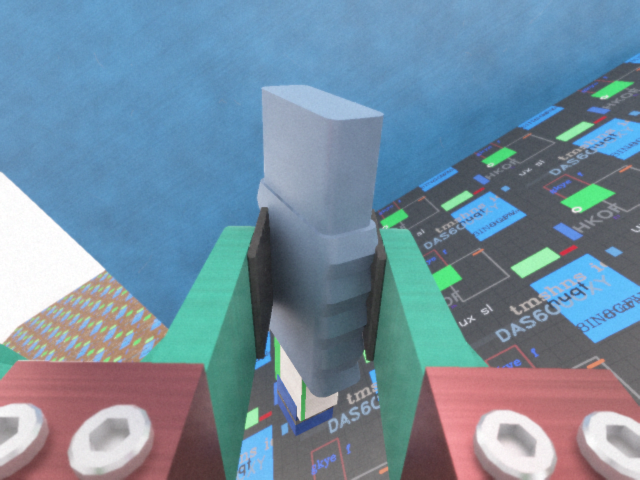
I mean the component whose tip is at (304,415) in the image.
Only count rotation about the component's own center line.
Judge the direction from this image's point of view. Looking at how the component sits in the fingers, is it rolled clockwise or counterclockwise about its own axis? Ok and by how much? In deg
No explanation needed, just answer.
Counterclockwise, 30°
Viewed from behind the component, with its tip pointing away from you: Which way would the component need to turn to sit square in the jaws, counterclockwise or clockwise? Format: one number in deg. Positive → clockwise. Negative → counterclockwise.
+30
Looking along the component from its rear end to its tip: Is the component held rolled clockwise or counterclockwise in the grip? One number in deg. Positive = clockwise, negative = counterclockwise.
-30
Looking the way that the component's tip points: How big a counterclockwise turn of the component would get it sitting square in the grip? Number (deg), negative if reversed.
-30
